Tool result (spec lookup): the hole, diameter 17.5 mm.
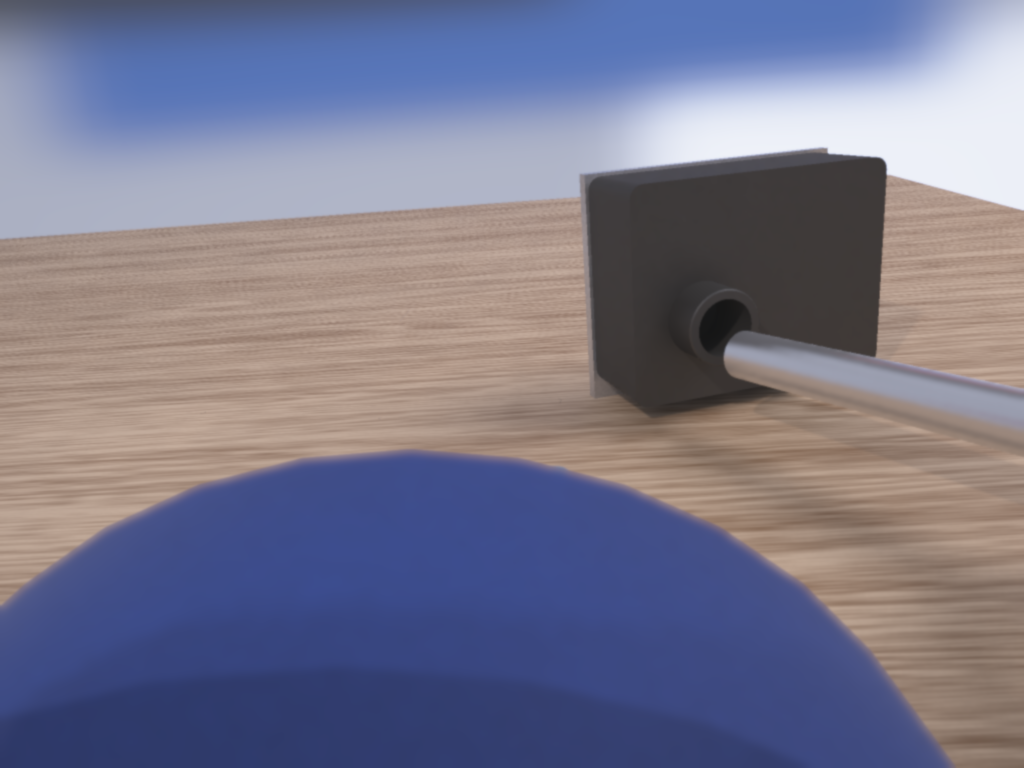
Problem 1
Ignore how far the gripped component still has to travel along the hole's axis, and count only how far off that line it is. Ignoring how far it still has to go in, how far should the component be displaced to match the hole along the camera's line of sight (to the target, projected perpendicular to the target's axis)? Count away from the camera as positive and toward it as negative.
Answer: -3.9 mm

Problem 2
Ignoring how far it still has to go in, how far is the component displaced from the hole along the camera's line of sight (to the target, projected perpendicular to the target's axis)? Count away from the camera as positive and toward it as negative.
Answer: +3.9 mm

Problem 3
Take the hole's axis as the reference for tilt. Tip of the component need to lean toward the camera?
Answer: No

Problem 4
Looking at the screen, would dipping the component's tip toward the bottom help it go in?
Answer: No

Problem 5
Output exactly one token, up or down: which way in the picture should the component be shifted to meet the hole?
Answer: up
